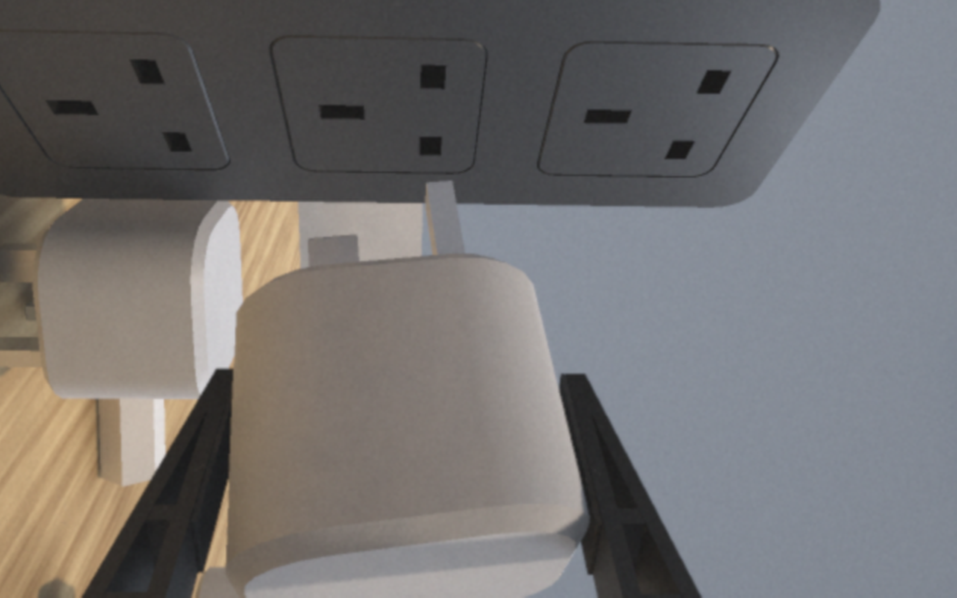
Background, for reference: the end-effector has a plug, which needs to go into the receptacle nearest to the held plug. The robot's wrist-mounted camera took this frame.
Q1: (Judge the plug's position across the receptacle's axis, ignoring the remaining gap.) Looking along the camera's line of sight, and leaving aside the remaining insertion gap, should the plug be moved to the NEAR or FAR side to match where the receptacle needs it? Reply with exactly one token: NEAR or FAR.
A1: FAR
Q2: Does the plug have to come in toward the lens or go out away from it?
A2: out
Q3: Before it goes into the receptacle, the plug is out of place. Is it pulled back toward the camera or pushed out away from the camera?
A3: Pulled back
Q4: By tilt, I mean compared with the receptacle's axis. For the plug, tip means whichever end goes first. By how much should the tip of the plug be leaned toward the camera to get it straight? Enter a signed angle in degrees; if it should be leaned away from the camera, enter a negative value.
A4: 7.8°
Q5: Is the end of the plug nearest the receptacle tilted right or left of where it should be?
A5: left
